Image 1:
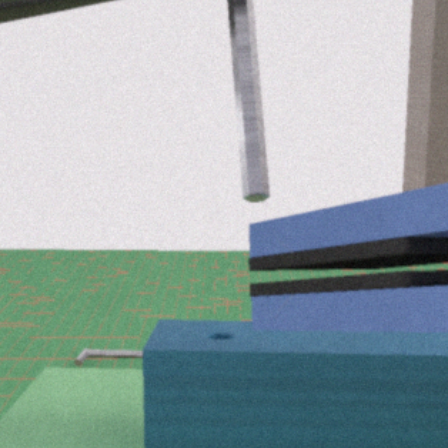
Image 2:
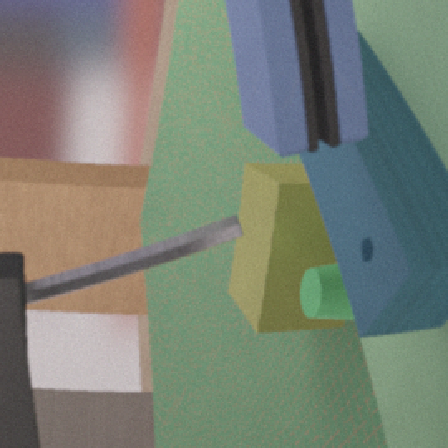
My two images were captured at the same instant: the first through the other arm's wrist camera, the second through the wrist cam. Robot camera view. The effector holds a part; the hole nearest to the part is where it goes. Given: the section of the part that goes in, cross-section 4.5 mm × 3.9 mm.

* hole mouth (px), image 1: (220, 336)
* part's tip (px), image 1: (256, 199)
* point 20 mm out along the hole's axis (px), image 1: (221, 220)
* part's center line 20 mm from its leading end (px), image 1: (247, 86)
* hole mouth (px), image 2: (366, 250)
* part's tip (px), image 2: (240, 225)
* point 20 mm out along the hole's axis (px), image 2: (265, 254)
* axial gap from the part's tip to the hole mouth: 23.7 mm
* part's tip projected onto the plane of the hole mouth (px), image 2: (358, 222)
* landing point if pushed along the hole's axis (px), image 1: (255, 337)
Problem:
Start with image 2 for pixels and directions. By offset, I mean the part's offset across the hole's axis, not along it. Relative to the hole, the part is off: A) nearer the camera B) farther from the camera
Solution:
B
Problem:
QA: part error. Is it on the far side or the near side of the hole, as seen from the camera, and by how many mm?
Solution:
Far side, 3.2 mm
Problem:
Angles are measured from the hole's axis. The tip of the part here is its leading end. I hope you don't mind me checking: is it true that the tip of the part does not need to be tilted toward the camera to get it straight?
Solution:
Yes
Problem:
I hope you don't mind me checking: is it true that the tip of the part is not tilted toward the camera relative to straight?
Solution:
No
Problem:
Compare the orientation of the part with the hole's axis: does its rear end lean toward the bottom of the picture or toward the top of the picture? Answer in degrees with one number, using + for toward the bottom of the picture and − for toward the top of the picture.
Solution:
20
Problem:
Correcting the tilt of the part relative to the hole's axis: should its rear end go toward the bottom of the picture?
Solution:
no
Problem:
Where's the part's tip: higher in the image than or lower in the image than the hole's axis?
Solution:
higher
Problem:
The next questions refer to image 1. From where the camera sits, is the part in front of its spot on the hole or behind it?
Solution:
in front
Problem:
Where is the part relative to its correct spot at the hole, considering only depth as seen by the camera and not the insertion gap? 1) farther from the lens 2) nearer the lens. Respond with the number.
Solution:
2
